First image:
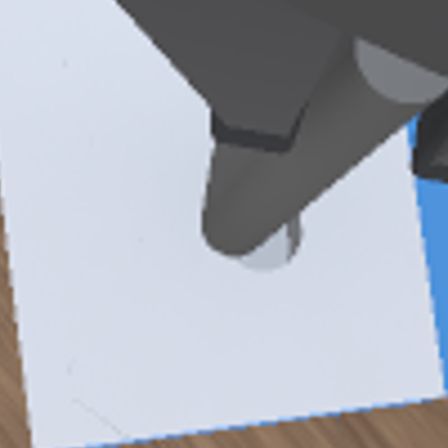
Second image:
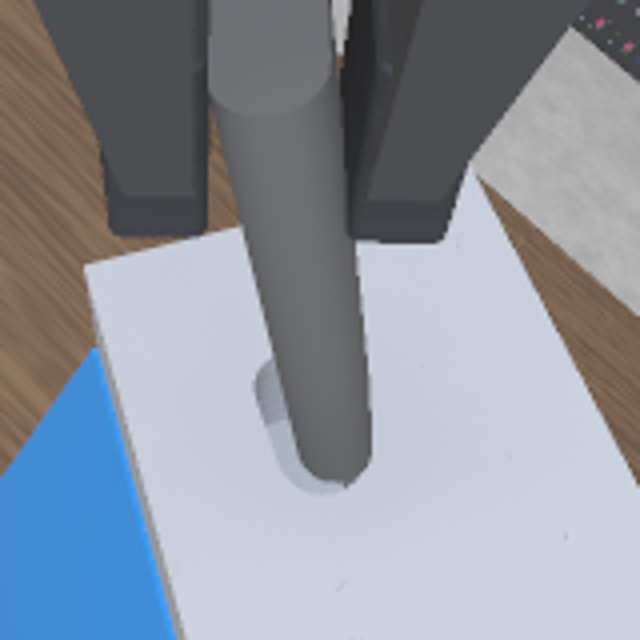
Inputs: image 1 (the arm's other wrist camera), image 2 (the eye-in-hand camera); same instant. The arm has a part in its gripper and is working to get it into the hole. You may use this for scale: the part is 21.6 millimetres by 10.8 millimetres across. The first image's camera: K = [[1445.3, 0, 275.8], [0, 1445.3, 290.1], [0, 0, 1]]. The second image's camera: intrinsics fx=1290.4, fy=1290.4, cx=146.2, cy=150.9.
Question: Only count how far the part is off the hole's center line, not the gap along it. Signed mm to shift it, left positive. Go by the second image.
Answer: 3.5 mm
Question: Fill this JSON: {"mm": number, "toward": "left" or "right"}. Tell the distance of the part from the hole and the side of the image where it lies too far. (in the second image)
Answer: {"mm": 3.5, "toward": "right"}
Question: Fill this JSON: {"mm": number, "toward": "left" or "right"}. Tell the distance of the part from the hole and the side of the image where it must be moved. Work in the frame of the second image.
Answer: {"mm": 3.5, "toward": "left"}
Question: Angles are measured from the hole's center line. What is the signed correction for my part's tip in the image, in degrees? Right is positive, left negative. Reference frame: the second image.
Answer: -6°
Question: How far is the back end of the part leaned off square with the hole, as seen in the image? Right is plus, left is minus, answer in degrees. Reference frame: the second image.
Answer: -6°
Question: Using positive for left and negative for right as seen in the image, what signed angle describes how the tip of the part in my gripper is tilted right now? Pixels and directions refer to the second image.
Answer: -6°
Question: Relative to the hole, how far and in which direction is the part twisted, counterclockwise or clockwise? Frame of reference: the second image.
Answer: It's twisted 18° clockwise.
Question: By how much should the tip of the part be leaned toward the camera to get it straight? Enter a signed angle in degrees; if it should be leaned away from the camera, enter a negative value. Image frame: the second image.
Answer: 6°
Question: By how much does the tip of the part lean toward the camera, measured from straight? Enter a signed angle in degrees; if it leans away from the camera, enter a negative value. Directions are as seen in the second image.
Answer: -6°
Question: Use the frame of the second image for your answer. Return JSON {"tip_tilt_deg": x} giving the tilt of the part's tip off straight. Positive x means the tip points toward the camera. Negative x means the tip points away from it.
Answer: {"tip_tilt_deg": -6}
